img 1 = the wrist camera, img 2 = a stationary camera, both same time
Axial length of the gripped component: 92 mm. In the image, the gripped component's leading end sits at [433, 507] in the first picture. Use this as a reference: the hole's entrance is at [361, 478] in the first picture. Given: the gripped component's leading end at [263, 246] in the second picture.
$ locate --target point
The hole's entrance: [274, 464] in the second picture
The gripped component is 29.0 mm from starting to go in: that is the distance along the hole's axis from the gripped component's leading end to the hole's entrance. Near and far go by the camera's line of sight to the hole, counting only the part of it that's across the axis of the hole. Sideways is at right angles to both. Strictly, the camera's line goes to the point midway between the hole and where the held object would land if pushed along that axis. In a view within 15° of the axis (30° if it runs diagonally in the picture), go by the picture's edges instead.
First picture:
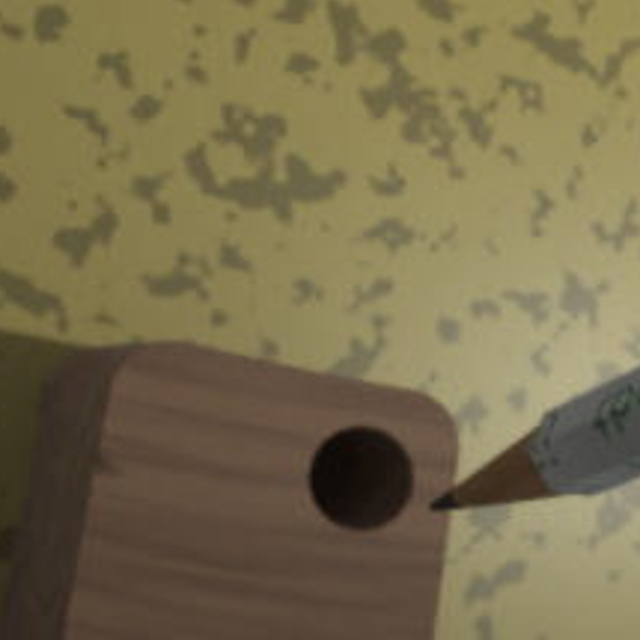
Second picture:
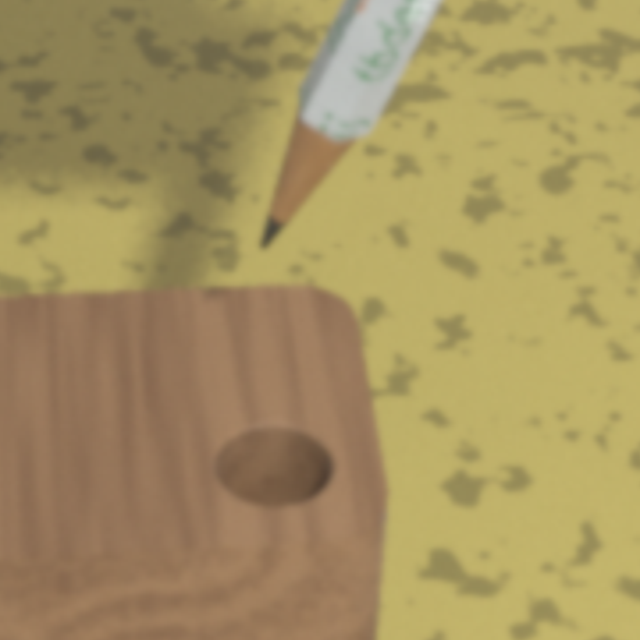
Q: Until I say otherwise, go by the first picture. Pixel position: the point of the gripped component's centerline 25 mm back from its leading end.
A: [596, 442]

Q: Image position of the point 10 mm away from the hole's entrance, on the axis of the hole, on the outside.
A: [395, 484]

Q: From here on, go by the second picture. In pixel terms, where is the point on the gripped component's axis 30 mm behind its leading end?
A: [364, 52]

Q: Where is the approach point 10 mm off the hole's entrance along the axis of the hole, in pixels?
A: [277, 399]

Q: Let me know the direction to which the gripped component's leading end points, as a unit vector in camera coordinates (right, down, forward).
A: [-0.40, 0.72, 0.57]

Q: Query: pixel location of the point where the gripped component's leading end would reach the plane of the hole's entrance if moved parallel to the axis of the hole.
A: [254, 440]

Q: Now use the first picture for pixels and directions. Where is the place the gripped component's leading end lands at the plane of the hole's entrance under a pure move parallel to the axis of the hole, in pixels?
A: [328, 488]

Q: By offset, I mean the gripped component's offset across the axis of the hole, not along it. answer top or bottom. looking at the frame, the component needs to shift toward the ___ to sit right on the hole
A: top

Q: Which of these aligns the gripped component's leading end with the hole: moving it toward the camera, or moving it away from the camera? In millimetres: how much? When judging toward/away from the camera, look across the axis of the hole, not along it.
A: Away, 4 mm

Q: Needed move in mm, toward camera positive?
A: -4 mm

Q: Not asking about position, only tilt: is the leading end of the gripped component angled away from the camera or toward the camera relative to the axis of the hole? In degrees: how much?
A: Toward, 7°

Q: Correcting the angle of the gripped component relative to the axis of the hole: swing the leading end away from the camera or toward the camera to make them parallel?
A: Away
